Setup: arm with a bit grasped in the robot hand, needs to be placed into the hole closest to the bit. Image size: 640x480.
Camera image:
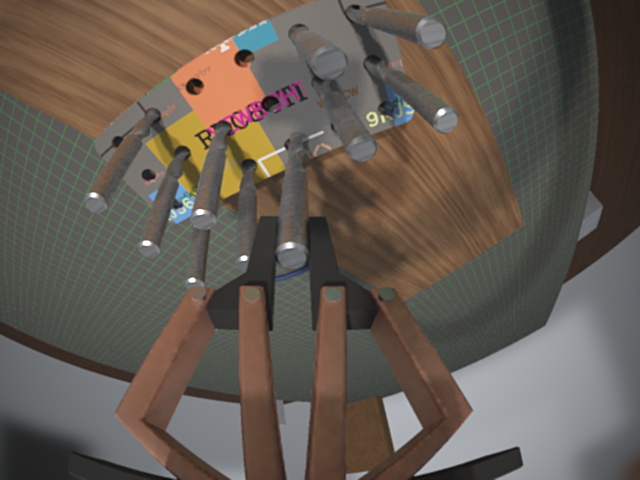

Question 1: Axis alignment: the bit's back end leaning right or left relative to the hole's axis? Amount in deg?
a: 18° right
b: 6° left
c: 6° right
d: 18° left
b

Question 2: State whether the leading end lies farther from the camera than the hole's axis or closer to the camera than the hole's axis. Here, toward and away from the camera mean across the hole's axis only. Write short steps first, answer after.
Leading end at (298, 135), hole at (292, 145)
Gap along the axis ≈ 2.2 mm
Pushed straight in, it lands at (298, 134)
Its miss has a component of 9.7 px closer to the camera
Scale that way ≈ 1.25 px/mm
Offset = 9.7 / 1.25 = 7.8 mm
=> closer

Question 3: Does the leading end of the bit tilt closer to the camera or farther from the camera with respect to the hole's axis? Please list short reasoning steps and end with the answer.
Leading end at (298, 135)
50 mm back along its center line: (296, 165)
If it were straight, that would be at (308, 176)
The difference has a component of 12.4 px closer to the camera
At about 1.53 px/mm, that's 12.4 / 1.53 = 8.1 mm
Its back end leans asin(8.1 / 50) = 9° that way, so its leading end points farther from the camera
=> farther
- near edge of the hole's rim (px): (291, 138)
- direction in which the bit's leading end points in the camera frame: [-0.03, -0.68, 0.74]
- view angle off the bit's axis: 19°
